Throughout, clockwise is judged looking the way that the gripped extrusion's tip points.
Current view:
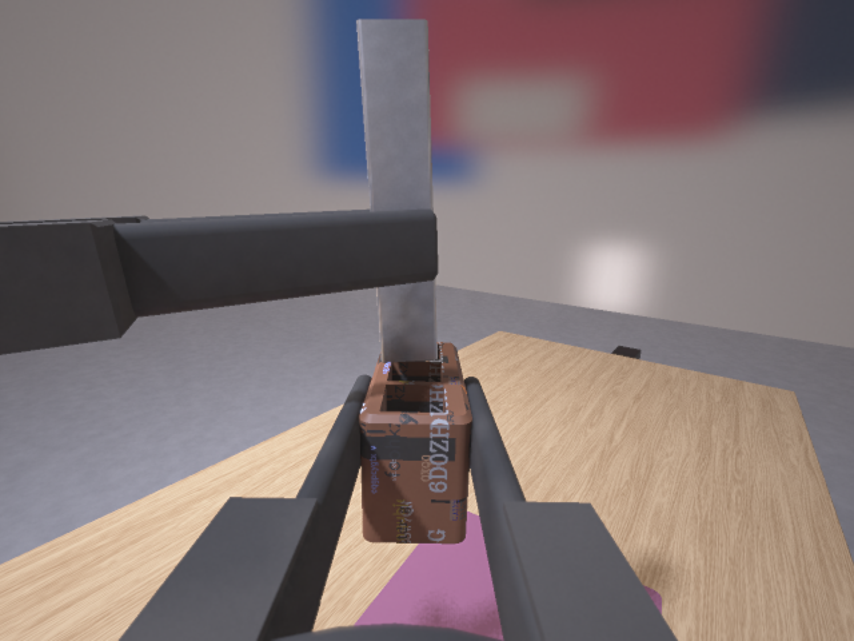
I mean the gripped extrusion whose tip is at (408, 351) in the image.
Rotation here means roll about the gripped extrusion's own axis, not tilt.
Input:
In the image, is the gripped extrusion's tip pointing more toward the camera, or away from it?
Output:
Away
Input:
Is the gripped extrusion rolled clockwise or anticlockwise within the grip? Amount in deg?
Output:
19° clockwise
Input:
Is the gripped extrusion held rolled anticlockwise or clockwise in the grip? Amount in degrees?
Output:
19° clockwise
